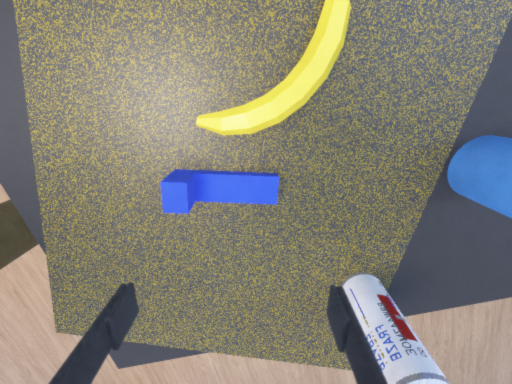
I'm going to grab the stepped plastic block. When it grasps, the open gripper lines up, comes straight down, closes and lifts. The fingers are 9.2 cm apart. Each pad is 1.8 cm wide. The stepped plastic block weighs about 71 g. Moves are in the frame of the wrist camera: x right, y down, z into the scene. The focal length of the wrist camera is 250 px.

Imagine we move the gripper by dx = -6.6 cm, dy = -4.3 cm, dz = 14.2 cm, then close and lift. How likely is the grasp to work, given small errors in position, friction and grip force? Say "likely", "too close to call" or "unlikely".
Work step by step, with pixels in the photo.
Open fingertips: (138, 199) and (225, 200)
Their height above the table: 2.9 cm
Way in: clear.
The fingers overlap it by 1.8 cm from their tips.
Width at the pads: 2.4 cm
Once gripped, the pads press on it head-on.
Weight: about 71 g
Center of mass: (211, 188), 3.2 cm horizontally from the middle of where it's gripped
The pads can hold that.
Answer: likely
